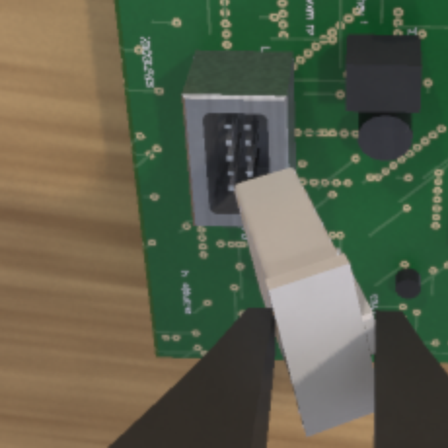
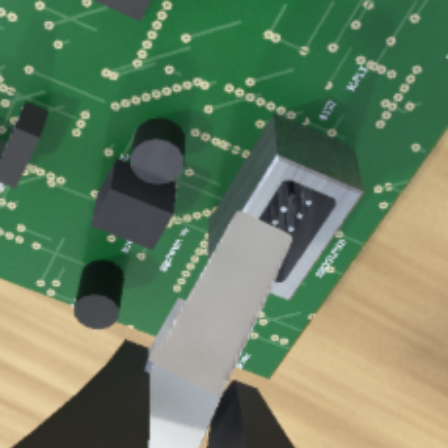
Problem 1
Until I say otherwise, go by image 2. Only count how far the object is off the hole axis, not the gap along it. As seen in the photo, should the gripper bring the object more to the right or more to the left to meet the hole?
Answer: It should bring it more to the right.
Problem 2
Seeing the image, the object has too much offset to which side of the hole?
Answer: The left
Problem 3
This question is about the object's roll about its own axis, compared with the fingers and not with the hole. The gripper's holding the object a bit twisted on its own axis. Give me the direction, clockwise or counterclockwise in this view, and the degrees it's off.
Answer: Counterclockwise, 12°
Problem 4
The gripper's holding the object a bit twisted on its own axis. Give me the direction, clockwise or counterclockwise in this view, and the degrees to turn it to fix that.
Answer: Clockwise, 12°
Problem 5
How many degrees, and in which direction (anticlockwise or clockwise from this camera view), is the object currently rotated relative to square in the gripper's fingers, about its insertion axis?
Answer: 12°, anticlockwise
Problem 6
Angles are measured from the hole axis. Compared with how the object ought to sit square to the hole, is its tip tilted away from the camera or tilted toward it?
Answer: Toward it
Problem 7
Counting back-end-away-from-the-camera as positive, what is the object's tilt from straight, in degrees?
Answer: 3 degrees
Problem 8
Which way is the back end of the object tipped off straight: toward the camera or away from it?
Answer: The back end is tipped away from the camera.
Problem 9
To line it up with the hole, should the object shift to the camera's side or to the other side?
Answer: the other side
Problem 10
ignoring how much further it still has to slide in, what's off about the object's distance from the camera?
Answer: it's too close
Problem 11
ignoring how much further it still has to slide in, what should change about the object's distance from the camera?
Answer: make it farther
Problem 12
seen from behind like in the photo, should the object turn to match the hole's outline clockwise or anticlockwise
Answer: clockwise
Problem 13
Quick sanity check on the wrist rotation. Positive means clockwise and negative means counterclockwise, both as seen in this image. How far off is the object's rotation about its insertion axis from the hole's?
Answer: -10°
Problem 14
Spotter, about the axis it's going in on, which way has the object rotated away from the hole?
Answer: Counterclockwise
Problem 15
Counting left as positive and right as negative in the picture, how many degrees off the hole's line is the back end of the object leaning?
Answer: 21°
